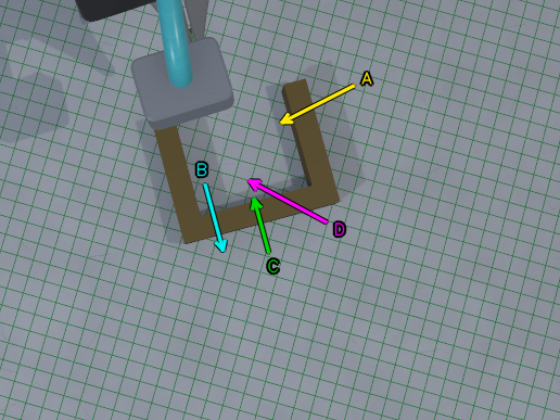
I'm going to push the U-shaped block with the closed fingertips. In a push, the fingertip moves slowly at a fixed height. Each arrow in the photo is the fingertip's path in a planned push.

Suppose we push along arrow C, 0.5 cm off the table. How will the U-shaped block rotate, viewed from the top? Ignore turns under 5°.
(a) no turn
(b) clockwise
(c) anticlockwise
a
